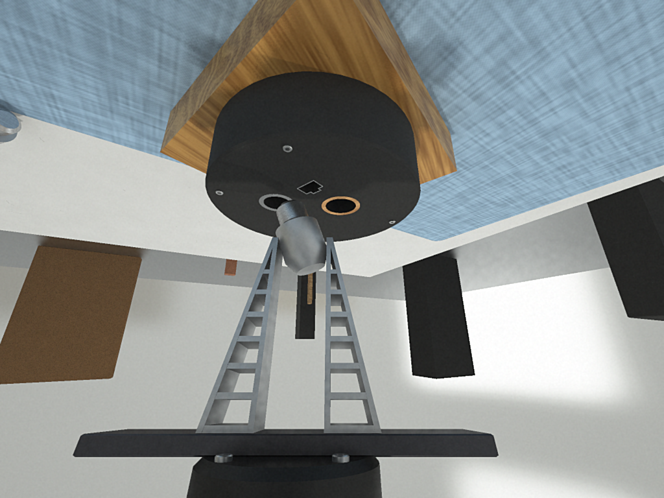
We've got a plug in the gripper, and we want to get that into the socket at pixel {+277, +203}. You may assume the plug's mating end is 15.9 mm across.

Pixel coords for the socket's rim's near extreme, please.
x=277, y=196

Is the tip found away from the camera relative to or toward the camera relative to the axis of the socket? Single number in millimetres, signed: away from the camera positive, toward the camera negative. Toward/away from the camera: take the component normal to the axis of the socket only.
-18.2

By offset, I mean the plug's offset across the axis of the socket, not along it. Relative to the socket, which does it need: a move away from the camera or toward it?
away

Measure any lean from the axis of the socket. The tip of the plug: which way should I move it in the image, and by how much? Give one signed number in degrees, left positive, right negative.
-19°

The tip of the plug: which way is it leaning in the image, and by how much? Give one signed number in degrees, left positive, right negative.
19°

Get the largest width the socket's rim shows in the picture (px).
27 px

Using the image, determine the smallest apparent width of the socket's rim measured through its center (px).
13 px

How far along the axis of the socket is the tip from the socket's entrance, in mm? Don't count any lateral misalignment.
10.6 mm

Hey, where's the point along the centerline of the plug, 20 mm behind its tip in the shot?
x=300, y=237

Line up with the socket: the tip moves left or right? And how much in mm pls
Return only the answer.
Left, 7.0 mm

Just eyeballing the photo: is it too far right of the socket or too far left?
It's too far right.

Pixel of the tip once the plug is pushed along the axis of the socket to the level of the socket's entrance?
x=290, y=188

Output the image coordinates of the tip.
x=289, y=205
